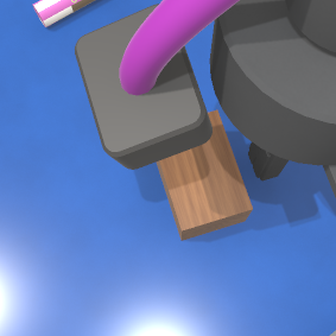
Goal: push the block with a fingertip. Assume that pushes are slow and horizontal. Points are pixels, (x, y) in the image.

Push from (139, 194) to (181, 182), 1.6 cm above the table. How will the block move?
It slides along with almost no turn.
